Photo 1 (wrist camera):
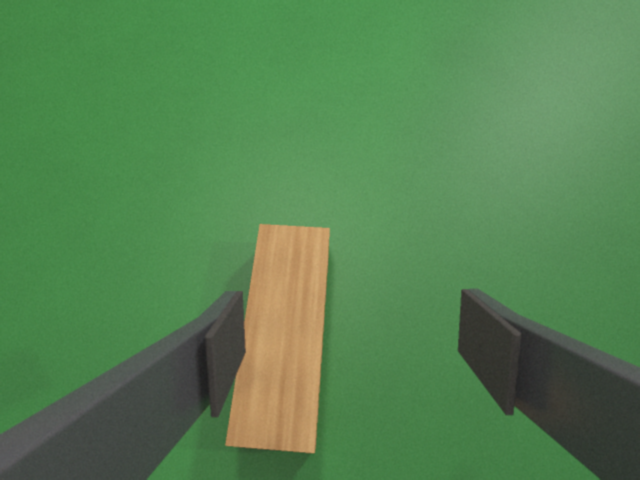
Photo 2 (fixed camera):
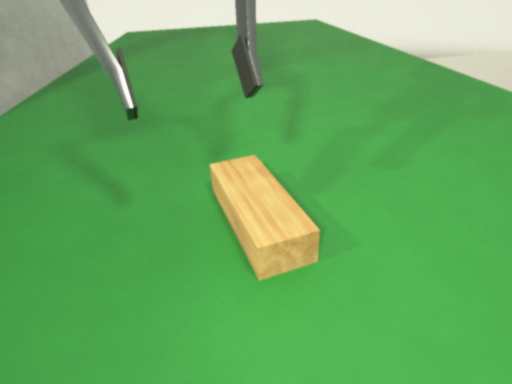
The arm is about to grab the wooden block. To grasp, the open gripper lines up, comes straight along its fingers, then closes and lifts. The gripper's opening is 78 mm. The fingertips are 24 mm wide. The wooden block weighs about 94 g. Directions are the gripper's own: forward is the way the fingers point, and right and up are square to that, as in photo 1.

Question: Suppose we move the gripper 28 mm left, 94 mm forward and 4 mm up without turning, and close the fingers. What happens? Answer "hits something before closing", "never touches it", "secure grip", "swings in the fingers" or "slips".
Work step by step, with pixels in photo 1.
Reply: Open fingertips: [231, 255] and [358, 254]
Their height above the table: 28 mm
Way in: clear.
The fingers overlap it by 9 mm from their tips.
Width at the pads: 45 mm
Once gripped, the pads press on it about 10° from head-on.
Weight: about 94 g
Center of mass: [286, 329]
The pads can hold that.
Answer: secure grip

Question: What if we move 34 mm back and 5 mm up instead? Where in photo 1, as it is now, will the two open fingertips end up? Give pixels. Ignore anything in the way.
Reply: [218, 354] and [504, 351]

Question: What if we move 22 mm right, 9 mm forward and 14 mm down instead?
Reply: [307, 345] and [505, 344]

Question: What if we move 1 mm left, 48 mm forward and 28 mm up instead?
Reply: [260, 226] and [423, 225]

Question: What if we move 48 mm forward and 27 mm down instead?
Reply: [266, 334] and [421, 333]
